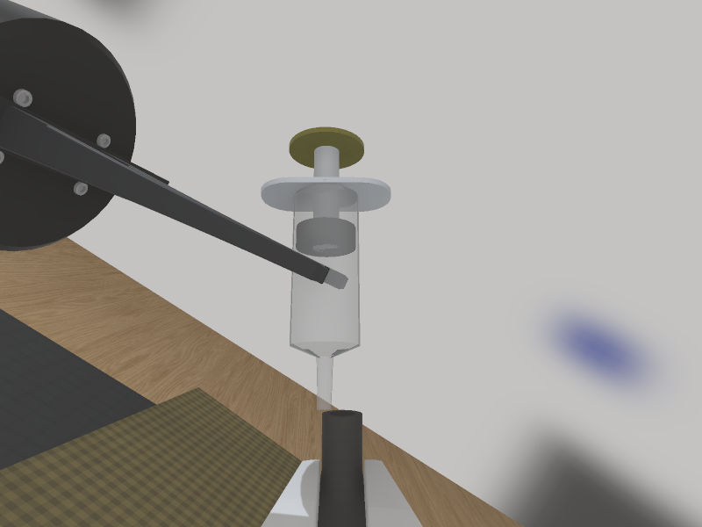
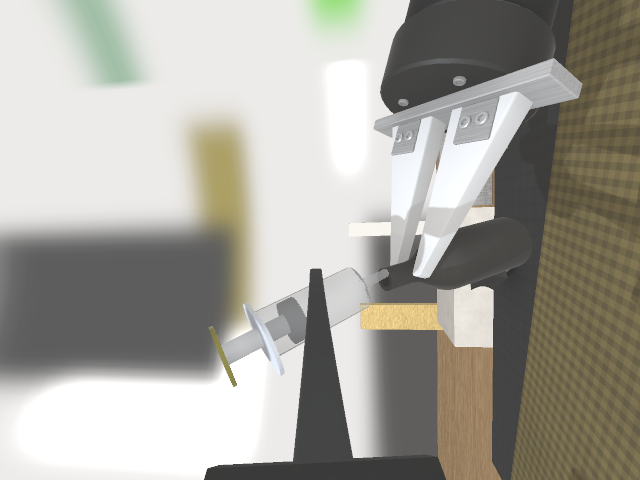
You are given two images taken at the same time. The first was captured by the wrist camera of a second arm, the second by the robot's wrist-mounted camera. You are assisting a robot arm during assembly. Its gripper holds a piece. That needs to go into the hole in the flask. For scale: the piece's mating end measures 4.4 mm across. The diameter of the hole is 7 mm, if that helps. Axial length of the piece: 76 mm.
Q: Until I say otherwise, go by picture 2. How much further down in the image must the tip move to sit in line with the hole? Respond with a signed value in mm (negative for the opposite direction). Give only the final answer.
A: +2.9
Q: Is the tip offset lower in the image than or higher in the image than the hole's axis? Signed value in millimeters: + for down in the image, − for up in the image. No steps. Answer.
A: -2.9
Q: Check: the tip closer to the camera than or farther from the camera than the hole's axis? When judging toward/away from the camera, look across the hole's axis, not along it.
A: Closer
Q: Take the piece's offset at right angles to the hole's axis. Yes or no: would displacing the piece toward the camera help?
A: No
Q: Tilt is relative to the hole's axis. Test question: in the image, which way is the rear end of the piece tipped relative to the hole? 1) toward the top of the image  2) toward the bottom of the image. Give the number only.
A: 2
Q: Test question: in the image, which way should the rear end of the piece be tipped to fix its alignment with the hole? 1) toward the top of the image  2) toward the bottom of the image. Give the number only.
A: 1
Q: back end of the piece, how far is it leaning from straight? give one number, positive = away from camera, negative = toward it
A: +4°
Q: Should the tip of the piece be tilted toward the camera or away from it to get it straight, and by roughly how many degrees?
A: Away from the camera, 4°
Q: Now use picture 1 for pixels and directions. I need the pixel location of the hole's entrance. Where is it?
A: (342, 413)
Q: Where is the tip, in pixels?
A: (324, 409)
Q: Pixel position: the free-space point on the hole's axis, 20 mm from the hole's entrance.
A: (342, 337)
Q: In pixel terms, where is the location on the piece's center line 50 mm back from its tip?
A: (326, 227)
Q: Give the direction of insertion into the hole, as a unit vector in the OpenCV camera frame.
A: [0.00, 0.99, -0.12]
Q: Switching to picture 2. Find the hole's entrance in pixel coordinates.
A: (384, 279)
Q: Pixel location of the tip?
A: (386, 272)
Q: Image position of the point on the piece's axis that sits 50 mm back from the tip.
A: (285, 324)
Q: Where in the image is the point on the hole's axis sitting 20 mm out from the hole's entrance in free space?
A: (347, 291)
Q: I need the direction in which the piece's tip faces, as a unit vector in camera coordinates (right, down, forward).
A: [0.85, -0.36, 0.38]
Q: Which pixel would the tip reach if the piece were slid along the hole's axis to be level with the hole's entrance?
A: (389, 271)
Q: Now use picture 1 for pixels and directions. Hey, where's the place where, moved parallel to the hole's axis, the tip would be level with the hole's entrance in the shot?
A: (324, 417)
